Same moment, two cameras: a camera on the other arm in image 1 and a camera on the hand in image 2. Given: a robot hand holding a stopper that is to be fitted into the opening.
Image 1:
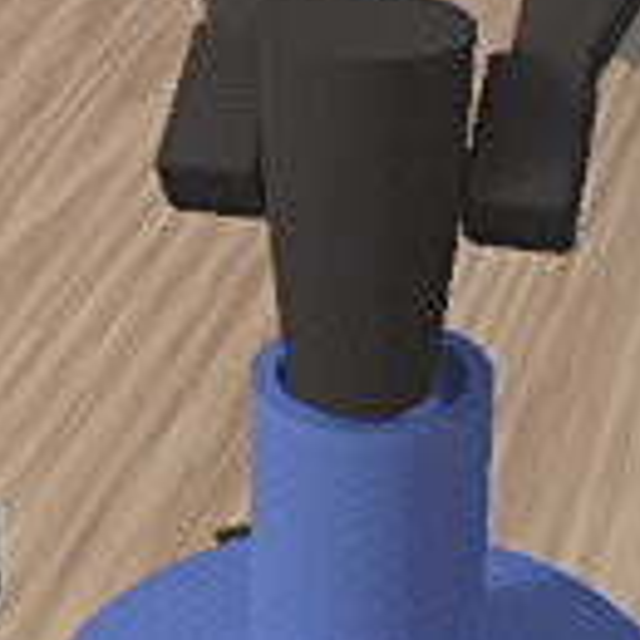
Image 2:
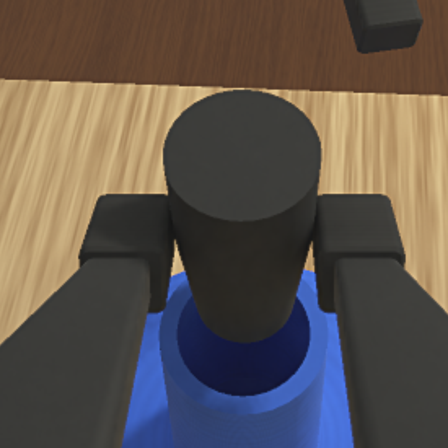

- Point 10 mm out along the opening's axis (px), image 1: (375, 277)
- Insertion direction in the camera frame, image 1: [-0.03, 0.91, 0.41]
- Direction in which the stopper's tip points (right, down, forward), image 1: [-0.03, 0.91, 0.41]
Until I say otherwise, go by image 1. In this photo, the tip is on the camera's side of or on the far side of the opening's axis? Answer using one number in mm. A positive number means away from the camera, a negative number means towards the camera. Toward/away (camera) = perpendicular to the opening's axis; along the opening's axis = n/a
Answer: -4
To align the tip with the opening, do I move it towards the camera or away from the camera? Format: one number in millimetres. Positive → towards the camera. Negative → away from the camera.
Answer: -4
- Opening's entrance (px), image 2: (243, 331)
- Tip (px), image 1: (360, 381)
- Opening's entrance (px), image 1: (372, 371)
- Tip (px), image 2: (245, 297)
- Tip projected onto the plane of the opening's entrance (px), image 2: (245, 301)
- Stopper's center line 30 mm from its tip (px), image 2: (242, 178)
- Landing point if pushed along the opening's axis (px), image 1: (360, 394)
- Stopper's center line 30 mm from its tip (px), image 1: (367, 81)
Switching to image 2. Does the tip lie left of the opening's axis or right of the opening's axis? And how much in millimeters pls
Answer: 0 mm
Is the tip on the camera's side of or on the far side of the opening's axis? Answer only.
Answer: Far side
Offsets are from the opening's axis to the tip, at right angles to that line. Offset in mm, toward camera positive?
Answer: -5 mm
